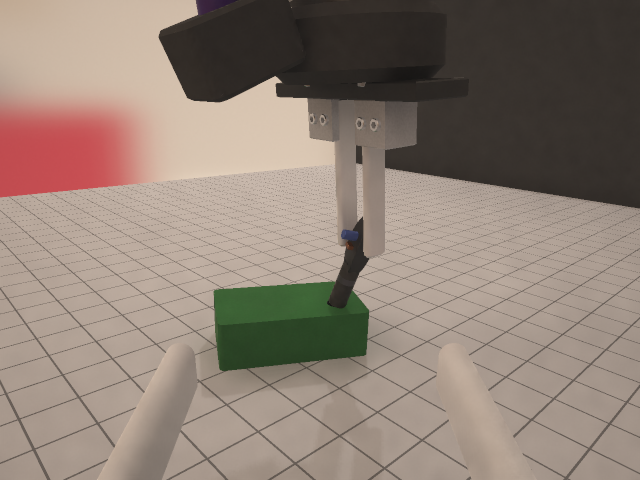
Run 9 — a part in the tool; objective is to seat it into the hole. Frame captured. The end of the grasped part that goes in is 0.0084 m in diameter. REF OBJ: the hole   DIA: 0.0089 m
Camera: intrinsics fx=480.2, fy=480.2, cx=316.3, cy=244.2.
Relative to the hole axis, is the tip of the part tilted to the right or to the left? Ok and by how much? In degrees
17° left
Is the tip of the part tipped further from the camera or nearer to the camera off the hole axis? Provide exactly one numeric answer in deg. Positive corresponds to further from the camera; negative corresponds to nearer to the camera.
9
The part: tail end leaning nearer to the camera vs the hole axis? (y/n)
Yes
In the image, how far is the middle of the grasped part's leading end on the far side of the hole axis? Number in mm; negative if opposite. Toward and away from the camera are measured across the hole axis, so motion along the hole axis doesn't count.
-3.1
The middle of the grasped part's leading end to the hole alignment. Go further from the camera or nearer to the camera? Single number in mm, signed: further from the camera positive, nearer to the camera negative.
3.1
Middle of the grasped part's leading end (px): (337, 302)
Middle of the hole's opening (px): (336, 303)
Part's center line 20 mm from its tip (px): (351, 266)
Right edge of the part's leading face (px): (345, 305)
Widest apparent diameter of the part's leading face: 17 px
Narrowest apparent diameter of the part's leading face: 9 px
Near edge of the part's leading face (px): (336, 307)
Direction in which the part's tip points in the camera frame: [-0.31, 0.85, 0.43]
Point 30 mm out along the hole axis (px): (339, 241)
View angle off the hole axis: 66°
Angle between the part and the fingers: 22°
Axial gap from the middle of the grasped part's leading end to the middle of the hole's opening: 1.4 mm
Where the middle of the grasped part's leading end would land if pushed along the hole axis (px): (336, 305)
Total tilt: 19°
